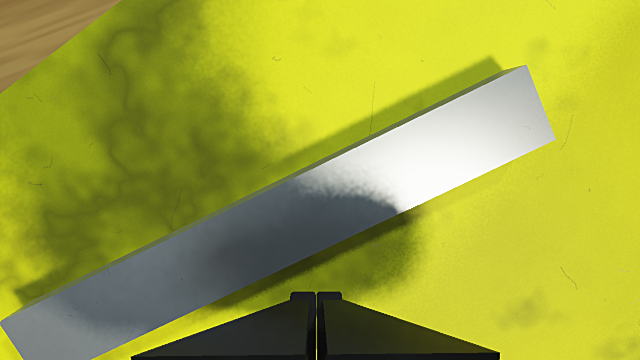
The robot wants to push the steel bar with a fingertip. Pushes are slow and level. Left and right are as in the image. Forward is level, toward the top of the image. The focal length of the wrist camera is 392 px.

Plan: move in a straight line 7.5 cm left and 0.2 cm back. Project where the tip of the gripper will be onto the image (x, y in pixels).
(80, 321)

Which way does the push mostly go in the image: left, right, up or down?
left

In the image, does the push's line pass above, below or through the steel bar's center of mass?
Below it

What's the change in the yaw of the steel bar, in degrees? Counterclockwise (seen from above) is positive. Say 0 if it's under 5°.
-11
